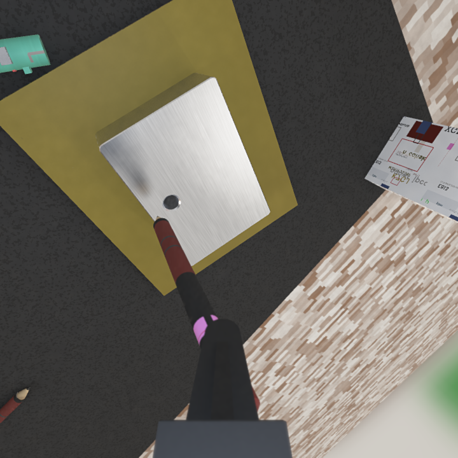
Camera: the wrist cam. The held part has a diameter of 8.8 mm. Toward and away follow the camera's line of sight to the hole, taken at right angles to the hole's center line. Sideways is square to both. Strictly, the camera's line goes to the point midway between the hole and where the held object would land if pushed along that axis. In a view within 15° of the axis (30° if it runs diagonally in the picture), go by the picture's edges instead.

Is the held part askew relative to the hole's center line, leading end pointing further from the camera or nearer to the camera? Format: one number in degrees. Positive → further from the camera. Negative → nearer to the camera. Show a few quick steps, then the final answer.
If it were straight, the held part would be seen about 31° from end-on
It's seen about 26° from end-on
Its back end leans 31 - 26 = 5° nearer to the camera, so its leading end points further from the camera
Answer: +5

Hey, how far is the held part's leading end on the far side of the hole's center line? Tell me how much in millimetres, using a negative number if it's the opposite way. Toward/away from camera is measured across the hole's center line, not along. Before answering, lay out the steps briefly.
Leading end at (157, 216), hole at (171, 203)
Gap along the axis ≈ 14.7 mm
Pushed straight in, it lands at (152, 205)
Its miss has a component of 7.0 px nearer to the camera
Scale that way ≈ 1.41 px/mm
Offset = 7.0 / 1.41 = 5.0 mm
Answer: -5.0

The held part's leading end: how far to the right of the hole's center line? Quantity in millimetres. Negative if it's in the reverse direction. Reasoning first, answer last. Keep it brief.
Leading end at (157, 216), hole at (171, 203)
Gap along the axis ≈ 14.7 mm
Pushed straight in, it lands at (152, 205)
Its miss has a component of 18.3 px to the left
Scale that way ≈ 1.61 px/mm
Offset = 18.3 / 1.61 = 11.4 mm
Answer: -11.4

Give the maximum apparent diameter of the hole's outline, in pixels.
16 px

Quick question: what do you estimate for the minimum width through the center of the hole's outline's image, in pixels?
14 px

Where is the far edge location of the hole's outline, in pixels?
(174, 209)

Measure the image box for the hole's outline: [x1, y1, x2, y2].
[163, 195, 179, 210]

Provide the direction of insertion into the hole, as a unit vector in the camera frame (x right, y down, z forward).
[-0.40, -0.48, 0.78]

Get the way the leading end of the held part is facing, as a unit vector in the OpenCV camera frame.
[-0.36, -0.43, 0.83]

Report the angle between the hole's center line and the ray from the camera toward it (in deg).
30°

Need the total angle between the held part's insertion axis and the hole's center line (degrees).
5°
